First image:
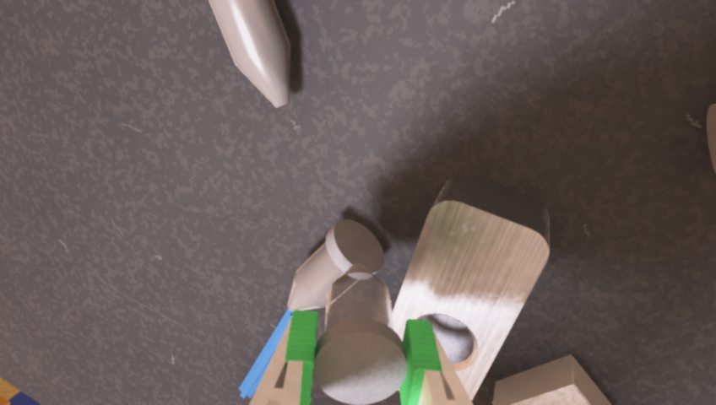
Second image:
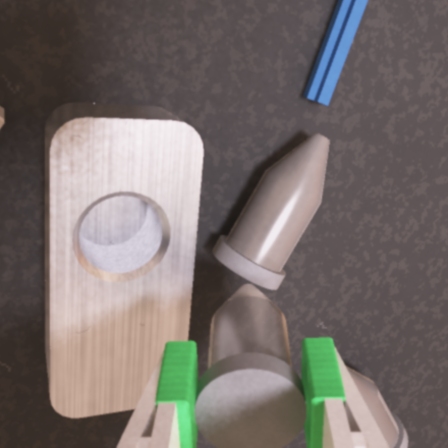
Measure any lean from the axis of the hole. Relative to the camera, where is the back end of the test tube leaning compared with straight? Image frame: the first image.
Toward the camera

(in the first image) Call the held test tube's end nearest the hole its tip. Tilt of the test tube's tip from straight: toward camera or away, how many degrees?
Away, 8°

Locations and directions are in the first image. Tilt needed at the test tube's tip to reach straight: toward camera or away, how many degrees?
Toward, 8°

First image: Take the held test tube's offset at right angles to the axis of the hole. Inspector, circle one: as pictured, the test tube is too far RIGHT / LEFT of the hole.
Left

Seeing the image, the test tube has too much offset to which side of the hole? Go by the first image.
The left

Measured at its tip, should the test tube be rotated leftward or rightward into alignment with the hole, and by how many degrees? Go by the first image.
Rightward, 20°

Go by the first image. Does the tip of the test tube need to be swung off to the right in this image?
Yes.

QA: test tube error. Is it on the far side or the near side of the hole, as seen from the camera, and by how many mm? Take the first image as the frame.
Near side, 14 mm
